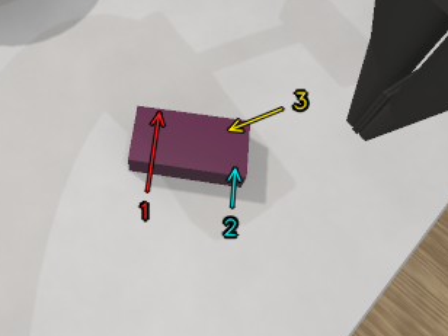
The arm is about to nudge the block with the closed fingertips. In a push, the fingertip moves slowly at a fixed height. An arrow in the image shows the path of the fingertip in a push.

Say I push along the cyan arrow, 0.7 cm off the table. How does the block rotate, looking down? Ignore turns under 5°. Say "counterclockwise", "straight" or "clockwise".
counterclockwise
